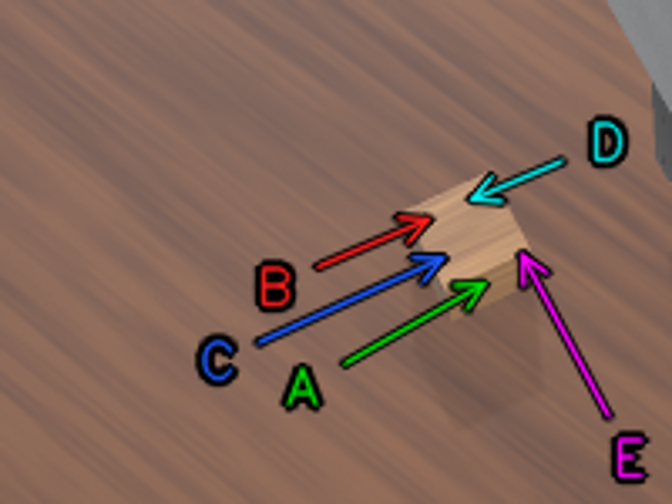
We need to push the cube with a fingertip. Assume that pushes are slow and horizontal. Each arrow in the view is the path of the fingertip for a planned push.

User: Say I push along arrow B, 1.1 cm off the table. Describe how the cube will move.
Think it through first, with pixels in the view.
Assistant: The push goes from (317, 267) to (428, 219).
In the view, it goes mostly right.
The center of mass is at (469, 247).
The push's line passes above the center of mass.
Pushing right, above the center of mass, turns it clockwise.
Answer: It slides, and turns clockwise by about 15° (seen from above).
